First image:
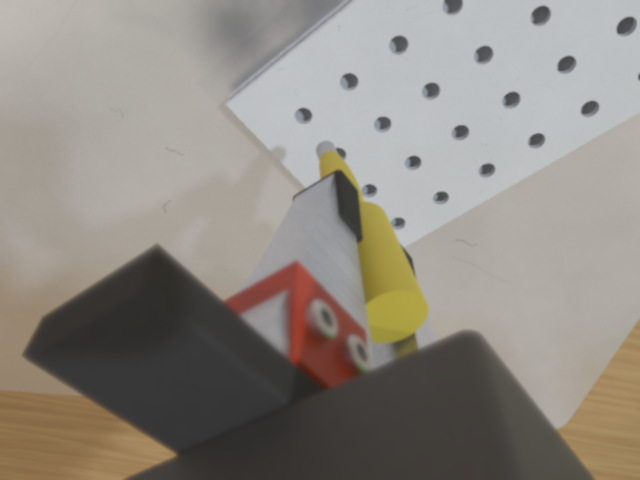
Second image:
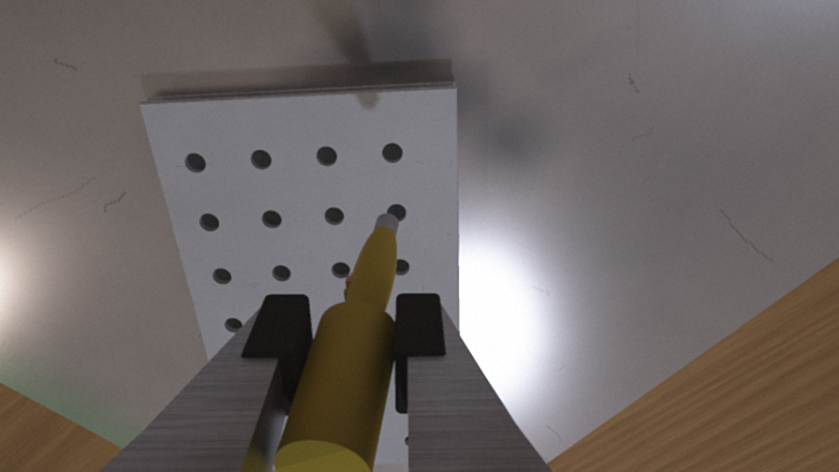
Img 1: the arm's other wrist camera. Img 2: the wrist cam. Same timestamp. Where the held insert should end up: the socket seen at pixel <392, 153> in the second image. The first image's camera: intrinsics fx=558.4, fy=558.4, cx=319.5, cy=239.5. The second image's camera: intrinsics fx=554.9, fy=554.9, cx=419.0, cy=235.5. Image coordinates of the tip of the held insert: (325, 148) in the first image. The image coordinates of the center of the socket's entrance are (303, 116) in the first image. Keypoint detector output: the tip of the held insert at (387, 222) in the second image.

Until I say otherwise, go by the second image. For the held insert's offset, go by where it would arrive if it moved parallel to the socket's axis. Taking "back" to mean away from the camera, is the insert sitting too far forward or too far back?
too far back
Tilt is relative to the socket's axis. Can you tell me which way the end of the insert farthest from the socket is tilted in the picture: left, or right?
Left
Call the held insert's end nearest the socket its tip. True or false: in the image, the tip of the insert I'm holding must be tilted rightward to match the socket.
False
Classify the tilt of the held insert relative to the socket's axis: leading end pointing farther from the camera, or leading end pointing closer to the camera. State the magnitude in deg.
closer, 9°
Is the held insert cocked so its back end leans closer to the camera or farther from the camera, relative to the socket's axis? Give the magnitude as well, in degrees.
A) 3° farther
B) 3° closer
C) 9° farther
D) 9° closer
C
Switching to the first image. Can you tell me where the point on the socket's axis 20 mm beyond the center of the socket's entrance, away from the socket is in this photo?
(301, 145)
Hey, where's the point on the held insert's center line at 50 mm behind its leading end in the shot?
(371, 265)
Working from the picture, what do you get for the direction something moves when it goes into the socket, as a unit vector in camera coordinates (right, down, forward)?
[0.00, -0.62, 0.79]
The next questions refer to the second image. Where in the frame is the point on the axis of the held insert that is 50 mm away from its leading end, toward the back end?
(344, 387)
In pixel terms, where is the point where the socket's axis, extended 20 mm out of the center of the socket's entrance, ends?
(390, 178)
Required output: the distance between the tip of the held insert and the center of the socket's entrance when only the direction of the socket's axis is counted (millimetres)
29 mm
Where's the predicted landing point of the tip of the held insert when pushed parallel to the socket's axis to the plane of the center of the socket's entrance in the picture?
(390, 179)
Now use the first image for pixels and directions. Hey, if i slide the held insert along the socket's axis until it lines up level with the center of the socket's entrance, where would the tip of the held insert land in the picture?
(324, 104)
